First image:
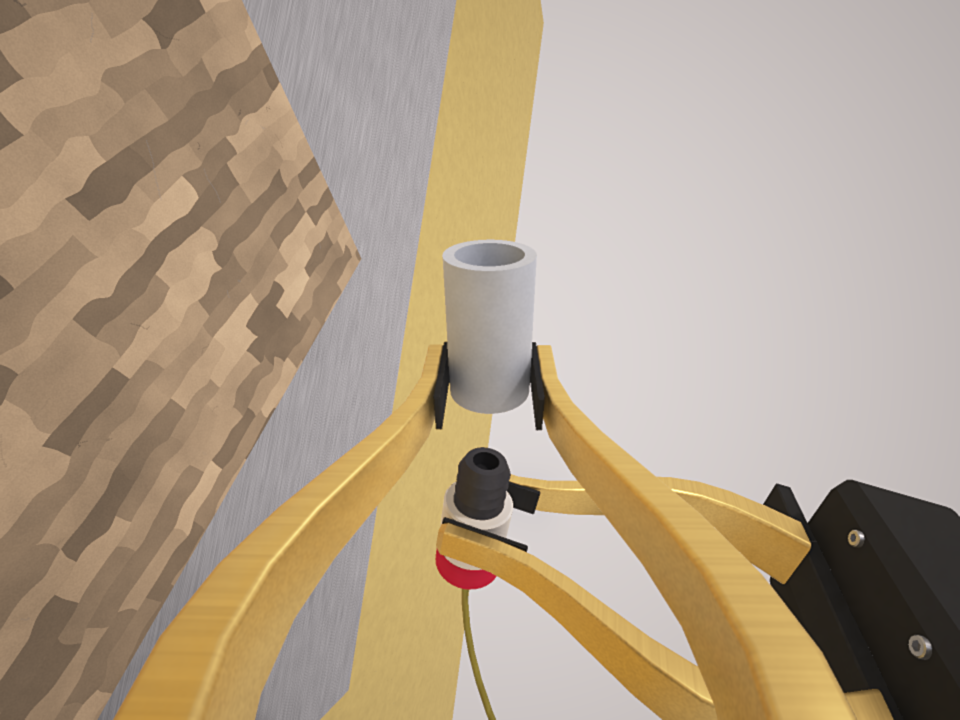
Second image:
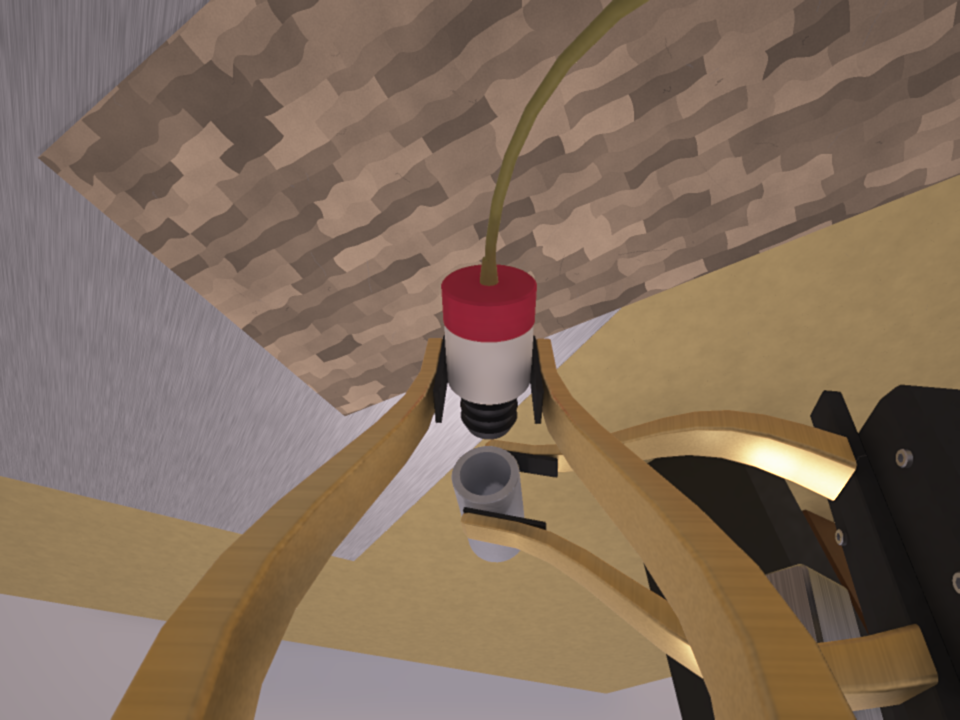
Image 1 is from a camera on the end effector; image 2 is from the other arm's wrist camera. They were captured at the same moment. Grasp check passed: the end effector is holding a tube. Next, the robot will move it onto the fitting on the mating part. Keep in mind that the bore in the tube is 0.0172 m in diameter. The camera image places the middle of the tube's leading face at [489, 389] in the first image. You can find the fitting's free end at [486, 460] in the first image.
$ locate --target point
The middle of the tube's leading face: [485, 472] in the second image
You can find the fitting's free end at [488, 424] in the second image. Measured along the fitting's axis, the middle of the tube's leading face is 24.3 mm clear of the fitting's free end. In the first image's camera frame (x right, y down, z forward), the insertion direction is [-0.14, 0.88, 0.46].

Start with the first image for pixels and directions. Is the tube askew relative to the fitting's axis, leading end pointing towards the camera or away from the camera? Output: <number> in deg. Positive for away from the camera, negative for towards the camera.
5.0

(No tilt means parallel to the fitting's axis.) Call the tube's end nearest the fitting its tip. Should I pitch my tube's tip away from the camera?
No.

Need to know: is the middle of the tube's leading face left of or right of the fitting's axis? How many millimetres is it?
Left, 2.7 mm

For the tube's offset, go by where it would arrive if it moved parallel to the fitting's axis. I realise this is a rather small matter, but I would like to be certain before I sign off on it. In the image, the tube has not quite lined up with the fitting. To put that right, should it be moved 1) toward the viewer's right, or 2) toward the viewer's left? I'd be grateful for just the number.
1

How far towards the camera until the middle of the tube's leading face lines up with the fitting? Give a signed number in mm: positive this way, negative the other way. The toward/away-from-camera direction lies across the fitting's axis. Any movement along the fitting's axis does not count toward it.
1.7

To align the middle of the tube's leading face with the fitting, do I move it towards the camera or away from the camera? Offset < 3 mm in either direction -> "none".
none
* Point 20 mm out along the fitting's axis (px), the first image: [496, 407]
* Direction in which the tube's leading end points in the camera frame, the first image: [0.01, 0.85, 0.53]
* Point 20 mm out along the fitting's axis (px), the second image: [488, 470]
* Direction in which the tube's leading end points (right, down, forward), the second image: [-0.12, -0.75, -0.65]
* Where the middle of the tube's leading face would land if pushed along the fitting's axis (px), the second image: [484, 417]
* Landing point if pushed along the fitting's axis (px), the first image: [478, 455]

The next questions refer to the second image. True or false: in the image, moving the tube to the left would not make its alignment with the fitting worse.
False

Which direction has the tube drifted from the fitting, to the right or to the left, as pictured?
It has drifted to the left.
